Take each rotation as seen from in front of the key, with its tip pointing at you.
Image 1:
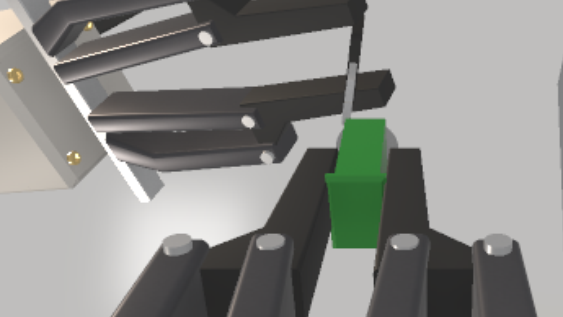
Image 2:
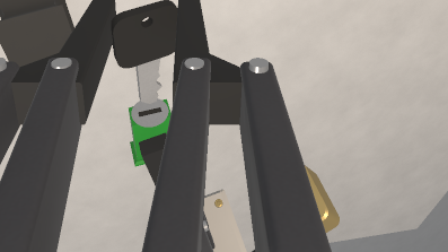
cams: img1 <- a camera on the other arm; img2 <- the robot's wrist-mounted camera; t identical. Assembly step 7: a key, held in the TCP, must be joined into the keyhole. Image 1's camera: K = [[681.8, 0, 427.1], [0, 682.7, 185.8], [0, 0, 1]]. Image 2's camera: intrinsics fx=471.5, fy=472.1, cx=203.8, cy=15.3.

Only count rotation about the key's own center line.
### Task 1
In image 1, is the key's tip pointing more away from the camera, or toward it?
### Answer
Toward

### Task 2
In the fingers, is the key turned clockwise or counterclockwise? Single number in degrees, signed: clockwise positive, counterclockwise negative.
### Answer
25
